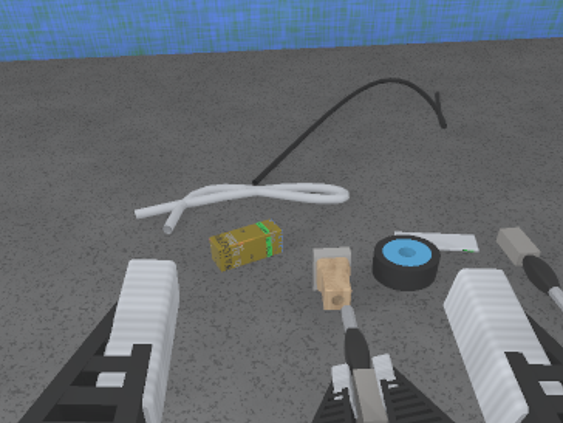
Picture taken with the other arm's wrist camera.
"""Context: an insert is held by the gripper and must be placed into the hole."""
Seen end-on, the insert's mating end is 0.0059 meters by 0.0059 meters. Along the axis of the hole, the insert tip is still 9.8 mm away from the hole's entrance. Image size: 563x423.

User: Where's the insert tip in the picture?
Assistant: (346, 309)
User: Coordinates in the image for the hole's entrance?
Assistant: (337, 300)
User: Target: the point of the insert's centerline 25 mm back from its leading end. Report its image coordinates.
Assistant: (354, 342)
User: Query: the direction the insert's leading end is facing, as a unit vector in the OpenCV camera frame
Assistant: [0.00, -0.64, 0.77]
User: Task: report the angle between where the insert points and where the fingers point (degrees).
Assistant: 13.0
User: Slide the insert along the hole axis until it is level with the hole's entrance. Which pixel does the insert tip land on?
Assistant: (344, 296)
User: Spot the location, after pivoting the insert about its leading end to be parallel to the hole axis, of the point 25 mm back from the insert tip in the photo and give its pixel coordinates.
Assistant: (354, 344)
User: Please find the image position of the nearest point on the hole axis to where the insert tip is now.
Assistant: (340, 312)
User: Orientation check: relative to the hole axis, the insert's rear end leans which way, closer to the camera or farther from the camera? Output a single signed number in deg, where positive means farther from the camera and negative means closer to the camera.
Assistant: -1.8
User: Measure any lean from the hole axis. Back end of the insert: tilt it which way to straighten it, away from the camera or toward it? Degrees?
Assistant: Away from the camera, 1.8°
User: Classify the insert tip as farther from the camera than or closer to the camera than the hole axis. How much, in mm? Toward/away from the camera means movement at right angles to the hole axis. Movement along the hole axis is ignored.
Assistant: 1.5 mm closer
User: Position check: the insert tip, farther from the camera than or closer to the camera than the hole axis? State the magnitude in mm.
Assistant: 1.5 mm closer
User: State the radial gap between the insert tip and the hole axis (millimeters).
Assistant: 3.9
